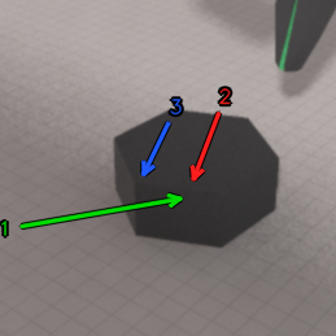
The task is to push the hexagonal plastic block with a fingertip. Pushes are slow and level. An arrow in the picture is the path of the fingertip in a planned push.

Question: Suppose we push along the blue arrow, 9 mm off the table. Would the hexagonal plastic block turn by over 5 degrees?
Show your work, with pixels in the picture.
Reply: The push goes from (168, 123) to (143, 173).
In the picture, it goes mostly down.
The center of mass is at (194, 173). Projected to the push's height, it's at (194, 181).
The push's line passes left of the center of mass.
Pushing down, left of the center of mass, turns it counterclockwise.
Answer: Yes
